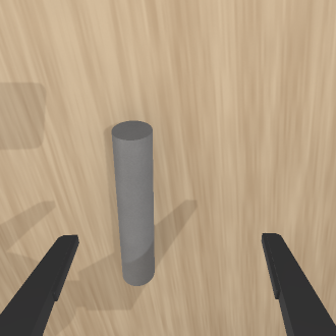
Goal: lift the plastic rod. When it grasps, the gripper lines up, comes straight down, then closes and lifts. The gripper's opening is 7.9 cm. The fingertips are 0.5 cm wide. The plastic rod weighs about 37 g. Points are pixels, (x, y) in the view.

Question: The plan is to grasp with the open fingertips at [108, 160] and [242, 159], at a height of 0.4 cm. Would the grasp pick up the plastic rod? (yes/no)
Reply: yes
